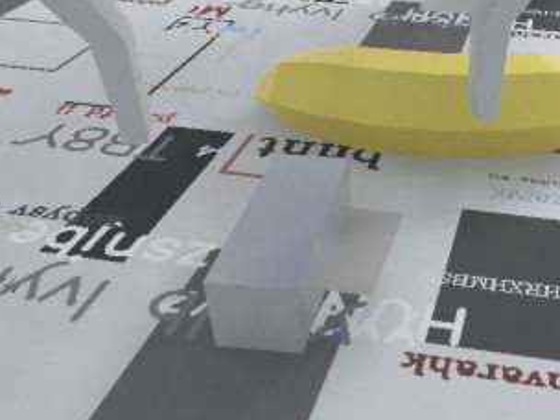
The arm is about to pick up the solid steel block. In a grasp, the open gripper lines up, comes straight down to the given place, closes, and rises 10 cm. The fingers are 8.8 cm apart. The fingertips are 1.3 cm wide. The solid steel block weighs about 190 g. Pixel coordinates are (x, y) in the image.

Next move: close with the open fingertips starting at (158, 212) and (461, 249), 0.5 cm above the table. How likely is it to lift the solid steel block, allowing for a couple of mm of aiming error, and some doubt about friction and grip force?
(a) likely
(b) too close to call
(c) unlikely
a
